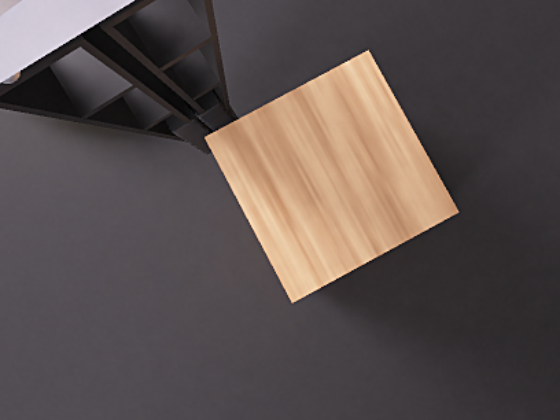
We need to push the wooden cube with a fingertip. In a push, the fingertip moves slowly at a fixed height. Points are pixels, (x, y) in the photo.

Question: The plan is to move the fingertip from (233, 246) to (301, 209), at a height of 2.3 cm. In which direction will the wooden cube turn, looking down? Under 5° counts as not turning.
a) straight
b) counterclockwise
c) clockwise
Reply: a
